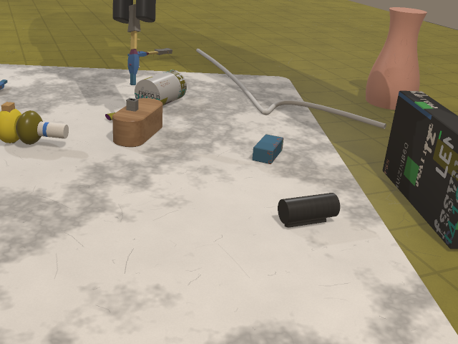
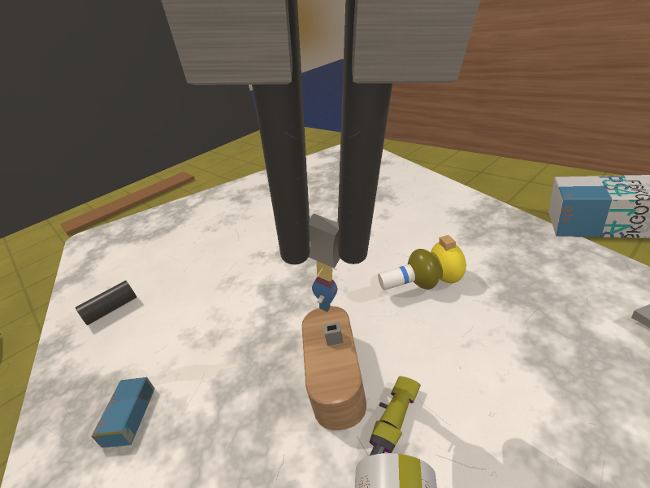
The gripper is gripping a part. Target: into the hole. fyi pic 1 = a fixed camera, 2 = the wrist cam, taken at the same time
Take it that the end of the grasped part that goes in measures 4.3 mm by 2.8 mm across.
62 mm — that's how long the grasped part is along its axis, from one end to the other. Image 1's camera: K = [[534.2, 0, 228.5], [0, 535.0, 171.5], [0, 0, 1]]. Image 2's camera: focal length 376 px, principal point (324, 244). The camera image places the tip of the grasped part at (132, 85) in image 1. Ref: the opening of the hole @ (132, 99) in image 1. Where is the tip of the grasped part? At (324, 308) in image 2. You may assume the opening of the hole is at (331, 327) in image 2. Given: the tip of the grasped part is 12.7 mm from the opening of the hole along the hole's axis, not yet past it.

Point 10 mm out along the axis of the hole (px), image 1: (132, 87)
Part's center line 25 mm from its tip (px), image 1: (133, 53)
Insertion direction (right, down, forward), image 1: [-0.07, 0.90, 0.43]
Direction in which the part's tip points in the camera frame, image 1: [-0.03, 1.00, 0.07]
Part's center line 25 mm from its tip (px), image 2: (324, 280)
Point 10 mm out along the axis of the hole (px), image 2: (328, 313)
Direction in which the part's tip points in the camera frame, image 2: [0.00, 0.60, 0.80]
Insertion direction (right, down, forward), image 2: [0.17, 0.82, 0.55]
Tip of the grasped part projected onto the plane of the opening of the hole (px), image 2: (329, 326)
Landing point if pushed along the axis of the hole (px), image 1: (133, 100)
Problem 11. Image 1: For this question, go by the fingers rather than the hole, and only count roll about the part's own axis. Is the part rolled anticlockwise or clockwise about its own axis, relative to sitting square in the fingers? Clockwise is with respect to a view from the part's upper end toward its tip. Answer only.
Clockwise
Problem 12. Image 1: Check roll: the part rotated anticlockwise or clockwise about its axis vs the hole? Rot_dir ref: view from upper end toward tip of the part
Clockwise
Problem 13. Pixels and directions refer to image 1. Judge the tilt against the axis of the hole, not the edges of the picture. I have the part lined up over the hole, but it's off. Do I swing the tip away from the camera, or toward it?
Away from the camera.
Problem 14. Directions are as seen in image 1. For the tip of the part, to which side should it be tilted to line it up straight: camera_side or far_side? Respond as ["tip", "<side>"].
["tip", "far_side"]
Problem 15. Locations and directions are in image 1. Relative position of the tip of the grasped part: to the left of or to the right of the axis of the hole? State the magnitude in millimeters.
0.6 mm right
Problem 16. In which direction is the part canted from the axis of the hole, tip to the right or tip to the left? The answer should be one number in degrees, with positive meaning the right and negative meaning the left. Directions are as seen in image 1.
-2
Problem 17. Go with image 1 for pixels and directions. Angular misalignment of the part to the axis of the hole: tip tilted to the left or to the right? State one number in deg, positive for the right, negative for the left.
-2
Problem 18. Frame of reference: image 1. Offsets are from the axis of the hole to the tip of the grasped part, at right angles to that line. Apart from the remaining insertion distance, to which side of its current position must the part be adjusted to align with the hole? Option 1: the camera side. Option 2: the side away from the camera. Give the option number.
2
